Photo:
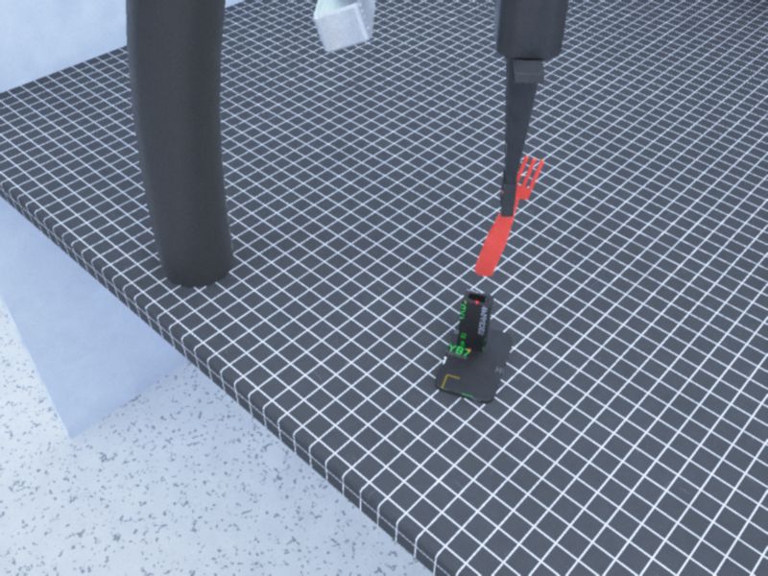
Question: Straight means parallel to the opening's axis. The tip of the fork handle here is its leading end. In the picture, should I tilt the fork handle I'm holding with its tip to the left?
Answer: No
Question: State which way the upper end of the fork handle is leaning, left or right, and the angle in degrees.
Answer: Right, 9 degrees
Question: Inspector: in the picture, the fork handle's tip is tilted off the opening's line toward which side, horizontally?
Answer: Left
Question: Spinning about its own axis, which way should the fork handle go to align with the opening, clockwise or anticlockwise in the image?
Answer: It should go clockwise.
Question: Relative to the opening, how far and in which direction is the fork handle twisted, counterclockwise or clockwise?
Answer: It's twisted 8° counterclockwise.
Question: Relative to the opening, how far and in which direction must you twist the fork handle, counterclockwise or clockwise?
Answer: Twist it 8° clockwise.
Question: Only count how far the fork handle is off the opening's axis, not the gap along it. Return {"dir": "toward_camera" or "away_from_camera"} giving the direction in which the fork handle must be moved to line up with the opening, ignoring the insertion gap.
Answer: {"dir": "toward_camera"}
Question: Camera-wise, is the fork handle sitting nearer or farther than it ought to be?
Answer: farther
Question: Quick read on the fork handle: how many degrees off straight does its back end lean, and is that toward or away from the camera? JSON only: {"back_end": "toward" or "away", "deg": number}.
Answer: {"back_end": "toward", "deg": 9}
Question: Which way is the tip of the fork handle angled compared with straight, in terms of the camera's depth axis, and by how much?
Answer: Away from the camera, 9°
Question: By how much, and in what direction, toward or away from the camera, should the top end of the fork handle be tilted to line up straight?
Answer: 9° away from the camera
